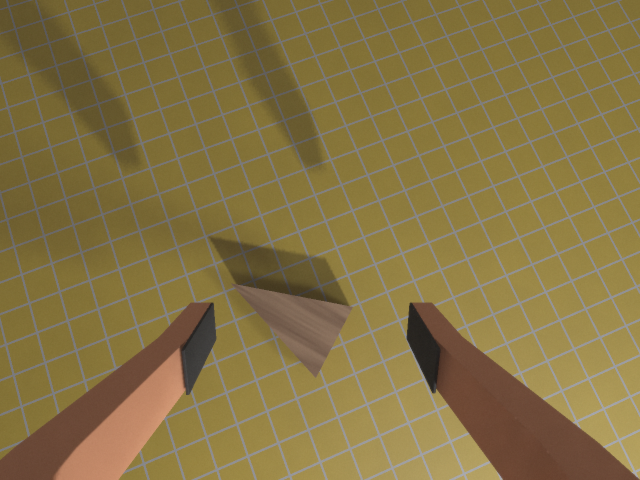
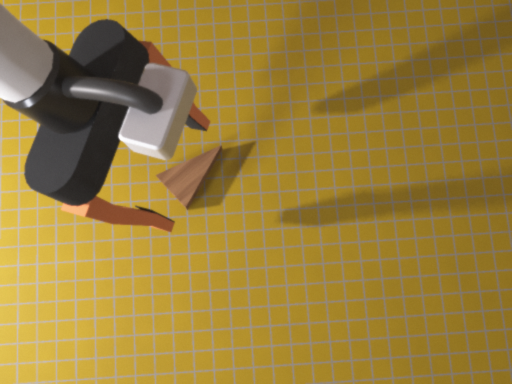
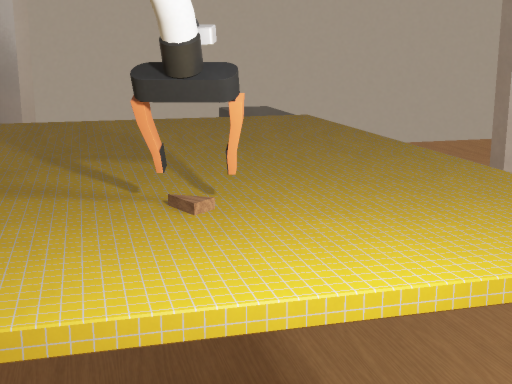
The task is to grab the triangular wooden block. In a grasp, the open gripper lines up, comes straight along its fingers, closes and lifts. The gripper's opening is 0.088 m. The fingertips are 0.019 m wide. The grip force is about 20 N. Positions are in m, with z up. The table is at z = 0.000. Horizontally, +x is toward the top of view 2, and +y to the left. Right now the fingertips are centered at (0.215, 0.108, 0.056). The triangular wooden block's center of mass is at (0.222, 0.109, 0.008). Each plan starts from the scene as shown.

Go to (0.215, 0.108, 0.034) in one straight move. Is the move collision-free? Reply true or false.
true

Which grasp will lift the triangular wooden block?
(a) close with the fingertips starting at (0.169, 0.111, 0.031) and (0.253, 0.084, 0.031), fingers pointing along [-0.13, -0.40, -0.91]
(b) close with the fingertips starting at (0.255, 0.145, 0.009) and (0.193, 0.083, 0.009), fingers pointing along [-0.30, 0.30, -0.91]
(b)

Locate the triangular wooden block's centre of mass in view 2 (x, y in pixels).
(188, 177)

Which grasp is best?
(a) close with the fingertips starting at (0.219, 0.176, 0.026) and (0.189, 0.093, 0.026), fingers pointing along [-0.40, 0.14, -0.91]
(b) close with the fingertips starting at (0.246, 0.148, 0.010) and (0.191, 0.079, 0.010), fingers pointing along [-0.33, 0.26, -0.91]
(b)

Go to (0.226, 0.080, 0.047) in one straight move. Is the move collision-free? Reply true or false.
true

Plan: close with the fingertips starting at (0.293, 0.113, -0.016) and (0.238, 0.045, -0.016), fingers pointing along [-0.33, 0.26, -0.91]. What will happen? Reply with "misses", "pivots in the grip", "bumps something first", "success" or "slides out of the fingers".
bumps something first

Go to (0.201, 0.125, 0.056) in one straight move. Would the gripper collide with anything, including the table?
No

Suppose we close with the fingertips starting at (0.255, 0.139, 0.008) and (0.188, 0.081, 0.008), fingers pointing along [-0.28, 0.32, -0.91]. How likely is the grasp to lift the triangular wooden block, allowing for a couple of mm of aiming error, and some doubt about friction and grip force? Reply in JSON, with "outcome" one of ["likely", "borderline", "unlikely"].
{"outcome": "likely"}
